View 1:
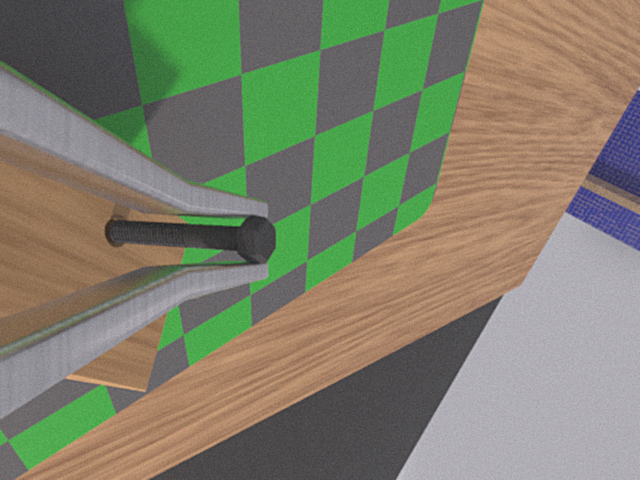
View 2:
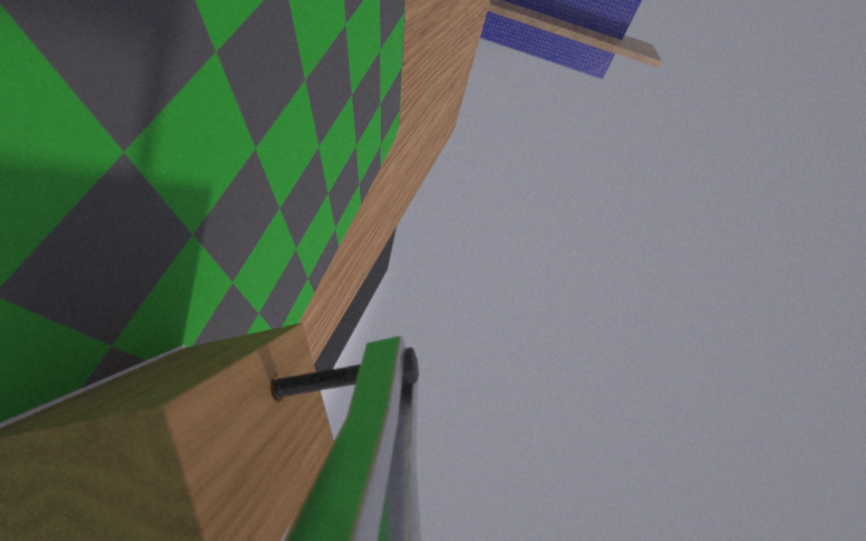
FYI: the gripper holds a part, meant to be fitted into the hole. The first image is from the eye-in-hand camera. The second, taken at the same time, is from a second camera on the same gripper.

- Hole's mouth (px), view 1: [117, 230]
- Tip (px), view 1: [117, 231]
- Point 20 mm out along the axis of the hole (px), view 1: [181, 231]
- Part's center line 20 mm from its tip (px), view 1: [182, 235]
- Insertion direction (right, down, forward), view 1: [-0.92, -0.02, 0.39]
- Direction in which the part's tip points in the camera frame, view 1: [-0.92, -0.05, 0.38]
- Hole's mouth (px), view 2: [277, 387]
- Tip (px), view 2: [278, 388]
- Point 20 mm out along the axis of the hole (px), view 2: [339, 375]
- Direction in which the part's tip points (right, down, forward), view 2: [-0.98, 0.19, 0.09]
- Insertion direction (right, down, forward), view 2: [-0.97, 0.22, 0.11]
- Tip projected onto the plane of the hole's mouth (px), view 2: [277, 388]
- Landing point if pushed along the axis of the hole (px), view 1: [117, 231]

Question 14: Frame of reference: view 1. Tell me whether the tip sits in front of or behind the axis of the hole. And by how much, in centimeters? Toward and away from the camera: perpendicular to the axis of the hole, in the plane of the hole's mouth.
0.00 cm

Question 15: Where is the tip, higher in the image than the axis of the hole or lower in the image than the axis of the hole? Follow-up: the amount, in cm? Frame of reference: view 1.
0.01 cm lower

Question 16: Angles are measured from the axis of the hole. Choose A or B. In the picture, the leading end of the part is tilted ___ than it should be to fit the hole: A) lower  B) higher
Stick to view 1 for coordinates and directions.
B

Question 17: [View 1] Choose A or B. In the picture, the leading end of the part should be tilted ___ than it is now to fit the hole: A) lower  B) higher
A

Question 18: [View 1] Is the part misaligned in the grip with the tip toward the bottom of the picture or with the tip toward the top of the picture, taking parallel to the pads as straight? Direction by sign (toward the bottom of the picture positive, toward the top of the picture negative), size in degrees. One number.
-3
